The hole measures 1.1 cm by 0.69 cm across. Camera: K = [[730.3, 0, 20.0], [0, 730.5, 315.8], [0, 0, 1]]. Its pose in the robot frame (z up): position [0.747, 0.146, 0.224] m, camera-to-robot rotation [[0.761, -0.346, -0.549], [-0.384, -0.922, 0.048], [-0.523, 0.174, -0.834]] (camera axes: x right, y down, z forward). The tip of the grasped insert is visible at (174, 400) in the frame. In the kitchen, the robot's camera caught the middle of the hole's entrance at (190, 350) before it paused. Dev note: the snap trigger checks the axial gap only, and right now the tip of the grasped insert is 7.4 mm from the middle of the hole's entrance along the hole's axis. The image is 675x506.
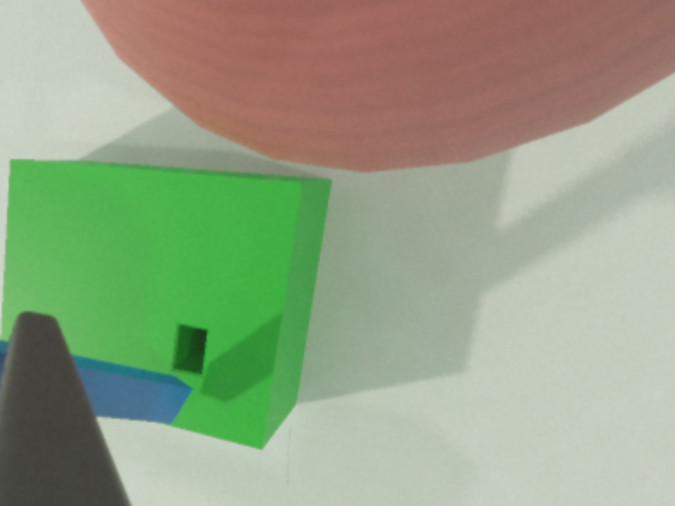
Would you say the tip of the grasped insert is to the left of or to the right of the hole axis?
Left
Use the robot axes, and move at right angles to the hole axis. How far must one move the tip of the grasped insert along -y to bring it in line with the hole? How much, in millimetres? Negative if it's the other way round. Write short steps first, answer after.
Move right ≈ 0.7 mm, along [0.89, -0.45, 0.00]
Move toward the bottom of the picture ≈ -10.5 mm, along [-0.45, -0.89, 0.00]
y: 0.7 × -0.45 + -10.5 × -0.89 = 9.0 mm
So: -9.0
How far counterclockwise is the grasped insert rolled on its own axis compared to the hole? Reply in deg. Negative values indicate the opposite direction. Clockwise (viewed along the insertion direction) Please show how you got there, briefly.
Across its tip, its midline runs from (165, 415) to (183, 384)
Matched to the hole, that would run from (170, 417) to (178, 382)
So it's rolled about 19° clockwise
So: -19
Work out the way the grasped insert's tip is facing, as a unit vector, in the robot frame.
[-0.01, -0.34, -0.94]
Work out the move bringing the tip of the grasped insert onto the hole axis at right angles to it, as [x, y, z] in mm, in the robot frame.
[5.4, 9.0, 0.0]
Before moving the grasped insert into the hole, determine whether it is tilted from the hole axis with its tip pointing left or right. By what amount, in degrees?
8 degrees right
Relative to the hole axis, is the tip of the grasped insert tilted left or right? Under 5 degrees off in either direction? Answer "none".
Right
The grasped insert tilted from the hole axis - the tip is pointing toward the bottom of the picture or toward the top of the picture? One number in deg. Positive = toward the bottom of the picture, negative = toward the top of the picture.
18
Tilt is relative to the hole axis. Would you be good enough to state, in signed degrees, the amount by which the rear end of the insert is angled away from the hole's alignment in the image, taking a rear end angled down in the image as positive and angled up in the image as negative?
-18°
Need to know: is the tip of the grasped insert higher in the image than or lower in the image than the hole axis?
Lower
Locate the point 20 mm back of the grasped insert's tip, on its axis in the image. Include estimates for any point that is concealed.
(131, 393)
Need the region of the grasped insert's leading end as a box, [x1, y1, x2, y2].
[158, 379, 190, 420]
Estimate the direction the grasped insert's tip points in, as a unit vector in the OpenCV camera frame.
[0.62, 0.16, 0.77]
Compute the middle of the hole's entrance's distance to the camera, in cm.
17.8 cm
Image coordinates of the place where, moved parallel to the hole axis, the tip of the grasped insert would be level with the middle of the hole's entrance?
(184, 391)
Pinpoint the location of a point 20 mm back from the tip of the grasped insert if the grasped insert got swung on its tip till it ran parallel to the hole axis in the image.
(141, 425)
